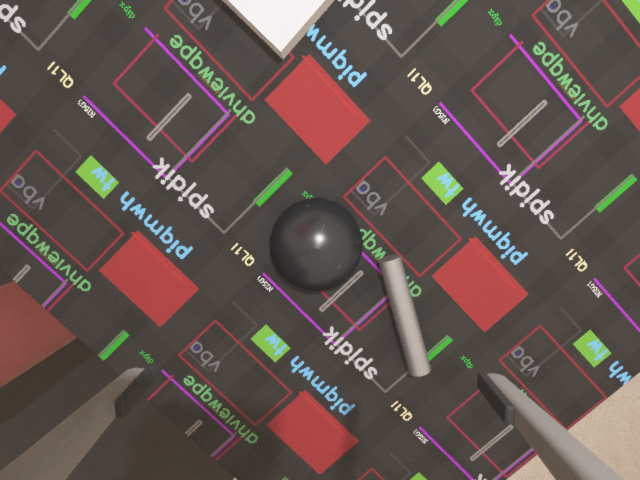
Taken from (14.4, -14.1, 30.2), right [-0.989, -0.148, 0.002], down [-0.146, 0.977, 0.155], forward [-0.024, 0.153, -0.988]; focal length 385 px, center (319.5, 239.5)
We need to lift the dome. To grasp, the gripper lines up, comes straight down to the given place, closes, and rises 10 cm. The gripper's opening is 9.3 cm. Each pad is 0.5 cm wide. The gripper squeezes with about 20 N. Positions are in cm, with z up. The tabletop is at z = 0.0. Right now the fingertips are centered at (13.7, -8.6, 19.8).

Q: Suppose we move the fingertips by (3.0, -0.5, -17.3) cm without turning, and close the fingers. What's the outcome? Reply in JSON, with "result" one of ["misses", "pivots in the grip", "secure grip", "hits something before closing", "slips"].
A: {"result": "hits something before closing"}

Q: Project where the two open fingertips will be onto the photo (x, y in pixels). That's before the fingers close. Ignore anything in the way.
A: (214, 243) and (342, 245)
